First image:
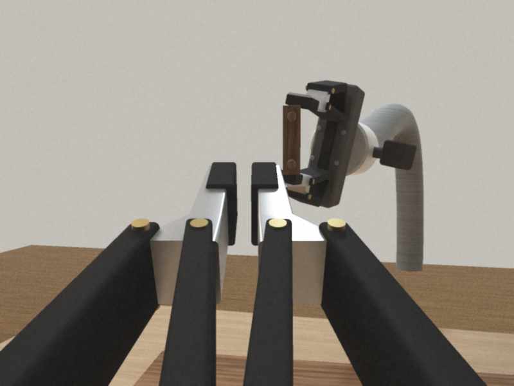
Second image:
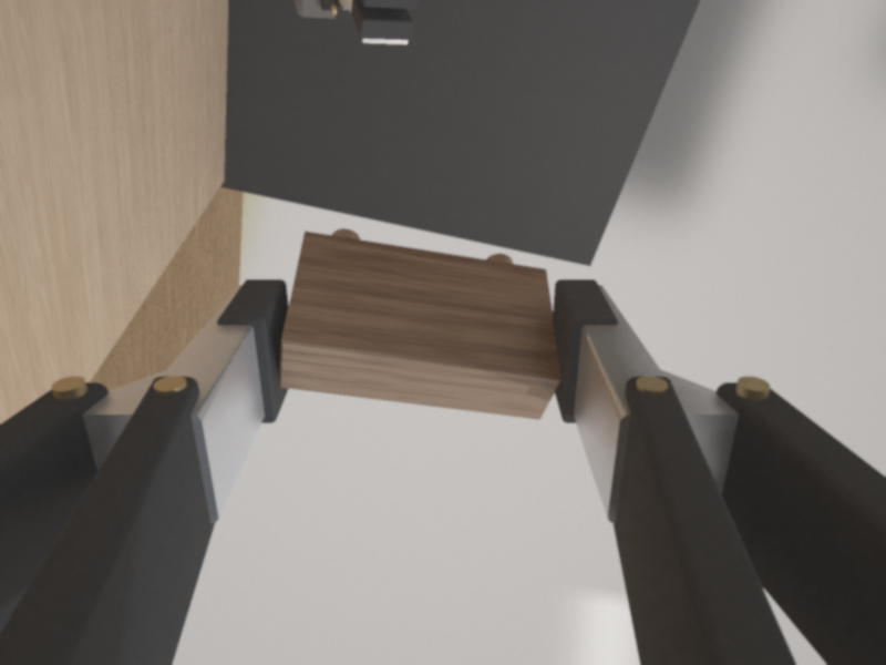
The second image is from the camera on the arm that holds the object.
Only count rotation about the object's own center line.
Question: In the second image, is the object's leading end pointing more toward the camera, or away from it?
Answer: away
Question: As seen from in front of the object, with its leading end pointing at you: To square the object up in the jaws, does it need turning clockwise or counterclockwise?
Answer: clockwise
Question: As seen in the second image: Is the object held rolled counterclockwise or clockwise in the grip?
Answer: clockwise
